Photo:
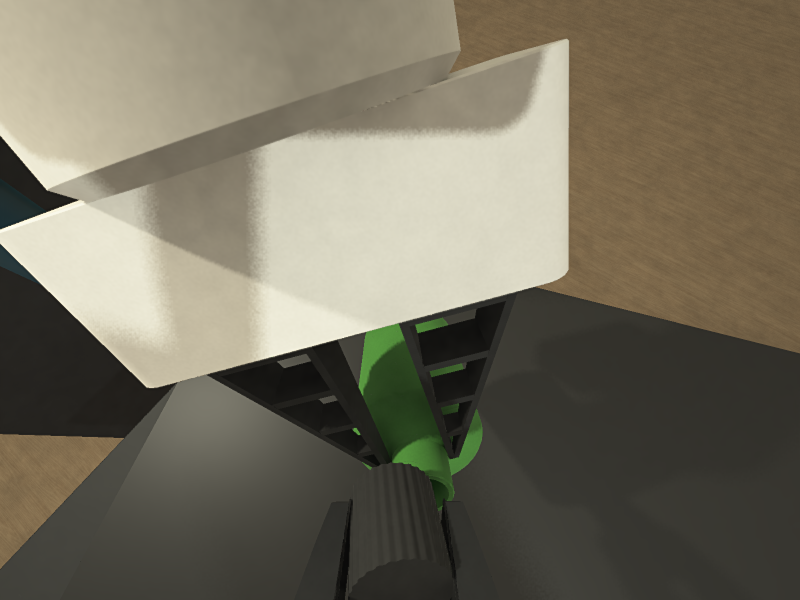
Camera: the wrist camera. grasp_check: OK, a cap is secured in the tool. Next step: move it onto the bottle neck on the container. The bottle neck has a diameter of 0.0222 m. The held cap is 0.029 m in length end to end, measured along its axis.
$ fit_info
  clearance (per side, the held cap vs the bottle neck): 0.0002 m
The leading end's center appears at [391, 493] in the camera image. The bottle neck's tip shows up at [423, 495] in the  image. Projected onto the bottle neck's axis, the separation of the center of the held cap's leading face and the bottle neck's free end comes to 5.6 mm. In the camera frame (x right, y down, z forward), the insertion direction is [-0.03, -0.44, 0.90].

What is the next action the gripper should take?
Swing the cap's tail end 5° left and 5° to the far side, pivoting on its leading end. Shift the cap 10.6 mm right and 10.2 mm to the far side. Then guide it straight on.

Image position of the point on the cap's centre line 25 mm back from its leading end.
[401, 578]

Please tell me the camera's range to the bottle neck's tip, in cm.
13.6 cm

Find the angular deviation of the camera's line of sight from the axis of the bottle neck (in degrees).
56°

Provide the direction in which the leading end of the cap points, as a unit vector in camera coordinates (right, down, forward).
[-0.12, -0.36, 0.93]

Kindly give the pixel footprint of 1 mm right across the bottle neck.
2.8

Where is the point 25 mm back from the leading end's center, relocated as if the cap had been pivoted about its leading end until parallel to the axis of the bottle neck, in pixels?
[392, 584]

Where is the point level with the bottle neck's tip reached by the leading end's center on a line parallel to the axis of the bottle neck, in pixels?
[391, 478]

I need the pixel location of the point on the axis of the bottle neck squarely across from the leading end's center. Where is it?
[424, 511]

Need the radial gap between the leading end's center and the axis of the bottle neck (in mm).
14.7 mm
